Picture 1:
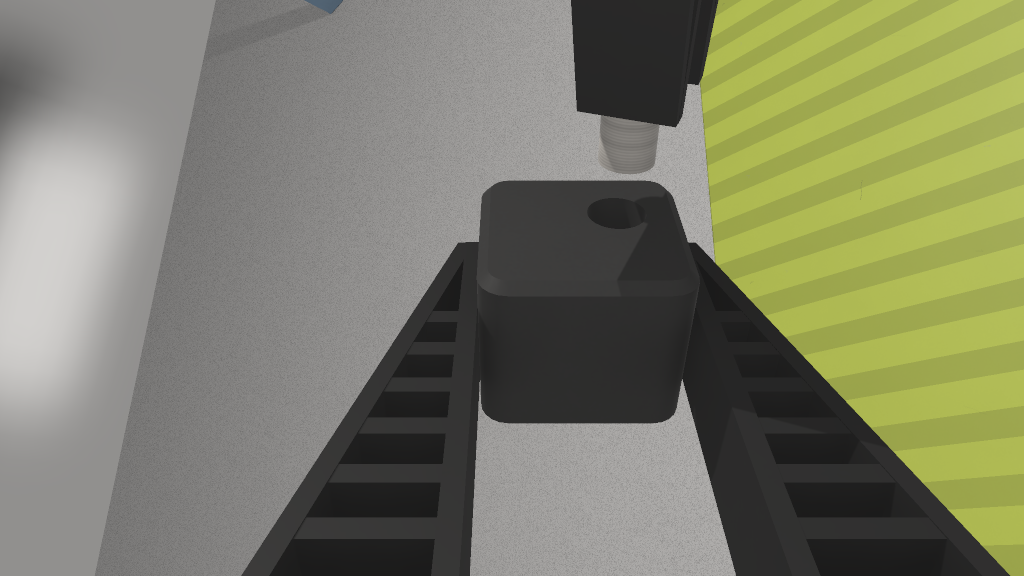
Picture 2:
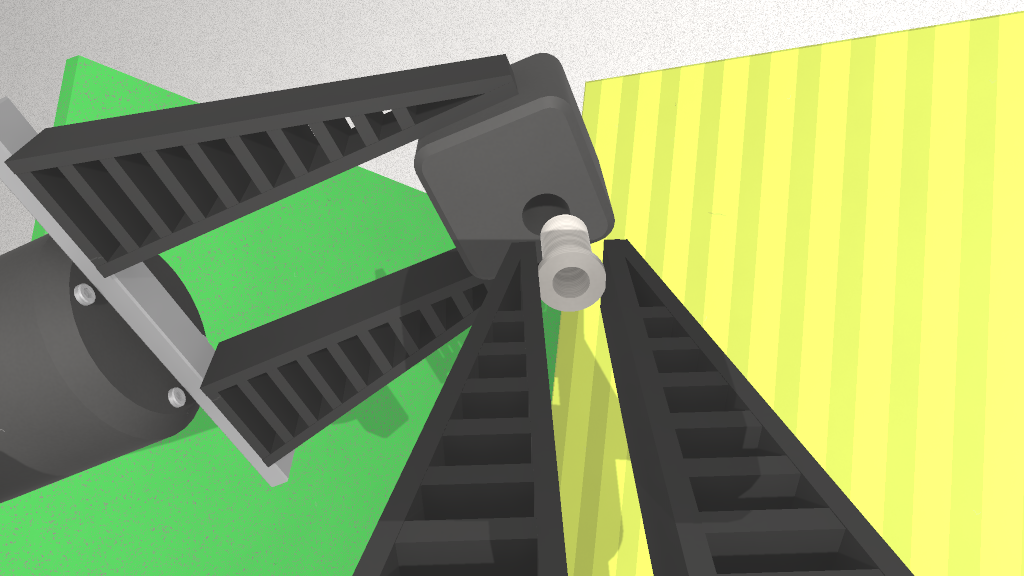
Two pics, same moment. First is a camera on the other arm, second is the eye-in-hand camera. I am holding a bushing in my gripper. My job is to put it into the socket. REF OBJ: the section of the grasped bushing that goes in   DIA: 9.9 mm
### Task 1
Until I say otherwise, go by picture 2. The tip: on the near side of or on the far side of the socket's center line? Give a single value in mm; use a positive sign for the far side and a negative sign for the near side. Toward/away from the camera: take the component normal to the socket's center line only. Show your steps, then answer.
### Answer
Picture 2: tip at [564, 235], socket at [546, 215]
Picture 1: tip at [626, 160], socket at [616, 213]
Let g be the gap along the axis, d the offset away from picture 2's camera, and s the offset to the right in picture 2
s ≈ 3.2 mm
In picture 2 it looks 4.6 mm out along the axis: 0.48 g + 0.88 d - 0.02 s = 4.6
In picture 1 it looks 9.2 mm out along the axis: 0.86 g - 0.04 d + 0.52 s = 9.2
Solving: g = 8.8 mm, d = 0.5 mm
Answer: 0.5
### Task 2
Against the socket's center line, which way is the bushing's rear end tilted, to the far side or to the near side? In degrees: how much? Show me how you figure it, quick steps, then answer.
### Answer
If it were straight, the bushing would be seen about 30° from end-on
It's seen about 30° from end-on
Its rear end leans 30 - 30 = 0°
Answer: 0 deg
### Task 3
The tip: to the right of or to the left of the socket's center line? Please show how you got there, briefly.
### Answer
Tip at [564, 235], socket at [546, 215]
Gap along the axis ≈ 8.9 mm
Pushed straight in, it lands at [561, 215]
Its miss has a component of 14.7 px right
Scale that way ≈ 4.62 px/mm
Offset = 14.7 / 4.62 = 3.2 mm
Answer: Right
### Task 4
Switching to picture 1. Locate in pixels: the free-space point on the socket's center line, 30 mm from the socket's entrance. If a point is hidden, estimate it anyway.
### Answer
[632, 46]
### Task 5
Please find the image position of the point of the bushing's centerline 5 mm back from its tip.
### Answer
[628, 134]
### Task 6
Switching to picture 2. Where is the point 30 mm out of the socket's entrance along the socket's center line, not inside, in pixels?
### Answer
[555, 292]
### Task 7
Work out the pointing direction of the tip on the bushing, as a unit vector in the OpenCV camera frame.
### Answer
[-0.02, -0.55, 0.83]
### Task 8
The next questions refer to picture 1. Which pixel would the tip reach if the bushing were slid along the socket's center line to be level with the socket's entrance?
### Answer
[621, 204]
